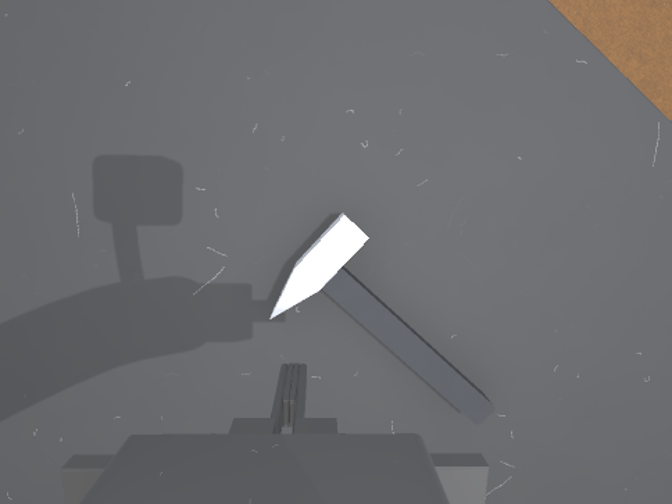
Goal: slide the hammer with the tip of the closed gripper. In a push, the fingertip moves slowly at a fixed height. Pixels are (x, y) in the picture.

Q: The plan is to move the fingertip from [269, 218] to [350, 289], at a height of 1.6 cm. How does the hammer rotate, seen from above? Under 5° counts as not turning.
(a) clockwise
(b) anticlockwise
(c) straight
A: c
